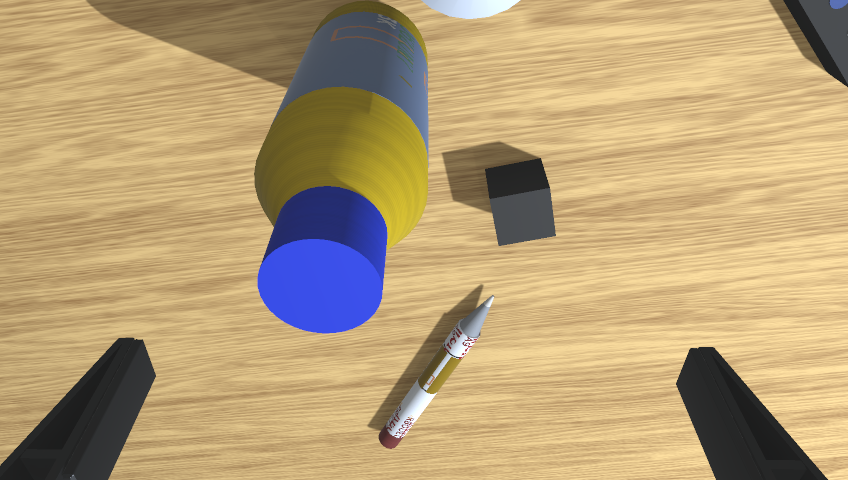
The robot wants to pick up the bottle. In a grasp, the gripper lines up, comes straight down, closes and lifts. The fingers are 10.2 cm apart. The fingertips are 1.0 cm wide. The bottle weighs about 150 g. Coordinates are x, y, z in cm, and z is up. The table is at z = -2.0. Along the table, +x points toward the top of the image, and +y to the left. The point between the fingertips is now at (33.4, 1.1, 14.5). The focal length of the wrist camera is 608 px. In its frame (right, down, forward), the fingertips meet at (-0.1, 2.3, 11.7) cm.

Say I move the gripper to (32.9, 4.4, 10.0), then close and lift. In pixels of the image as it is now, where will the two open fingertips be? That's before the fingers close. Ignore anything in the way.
(93, 239) and (490, 246)

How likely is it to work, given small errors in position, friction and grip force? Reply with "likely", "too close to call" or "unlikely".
likely

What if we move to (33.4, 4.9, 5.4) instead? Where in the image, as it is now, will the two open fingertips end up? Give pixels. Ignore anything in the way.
(137, 137) and (463, 143)

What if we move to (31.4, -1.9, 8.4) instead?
(346, 249) and (694, 255)

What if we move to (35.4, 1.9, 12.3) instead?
(121, 208) and (626, 217)

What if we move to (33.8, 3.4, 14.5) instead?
(20, 343) and (561, 352)
